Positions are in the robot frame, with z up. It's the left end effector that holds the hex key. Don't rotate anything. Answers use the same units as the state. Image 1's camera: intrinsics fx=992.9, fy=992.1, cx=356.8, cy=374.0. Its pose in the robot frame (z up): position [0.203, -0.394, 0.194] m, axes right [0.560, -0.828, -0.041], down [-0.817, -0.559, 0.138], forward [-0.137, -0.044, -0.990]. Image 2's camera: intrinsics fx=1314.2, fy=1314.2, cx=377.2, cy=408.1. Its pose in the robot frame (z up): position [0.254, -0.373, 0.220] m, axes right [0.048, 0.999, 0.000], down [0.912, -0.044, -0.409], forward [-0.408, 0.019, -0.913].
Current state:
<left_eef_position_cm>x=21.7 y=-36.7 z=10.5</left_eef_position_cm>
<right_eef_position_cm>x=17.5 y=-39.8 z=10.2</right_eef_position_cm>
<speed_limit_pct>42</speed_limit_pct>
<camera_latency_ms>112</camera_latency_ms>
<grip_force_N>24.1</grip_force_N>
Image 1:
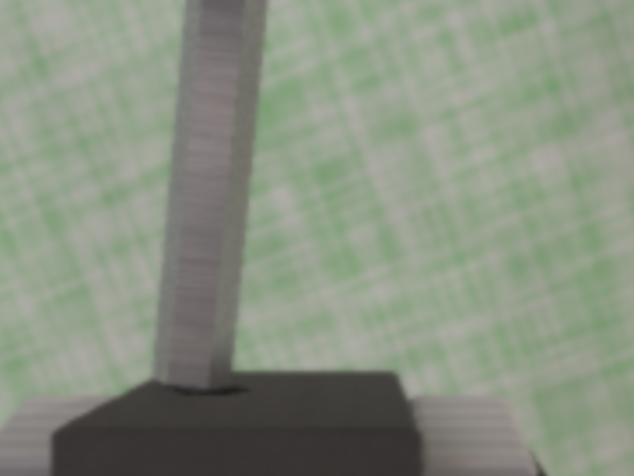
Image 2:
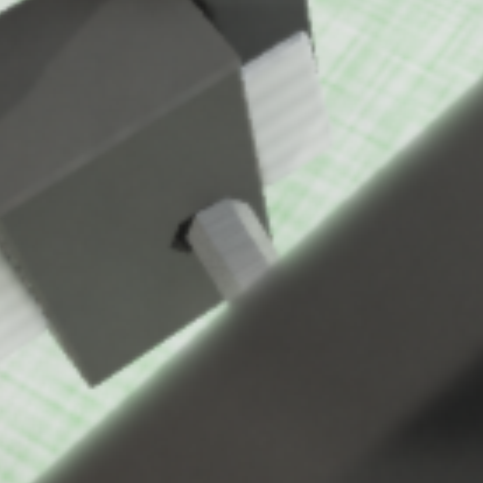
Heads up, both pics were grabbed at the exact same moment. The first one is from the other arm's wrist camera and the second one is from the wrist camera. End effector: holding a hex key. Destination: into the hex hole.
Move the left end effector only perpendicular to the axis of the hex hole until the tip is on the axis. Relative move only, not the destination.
x=0.1 y=-0.1 z=-0.1
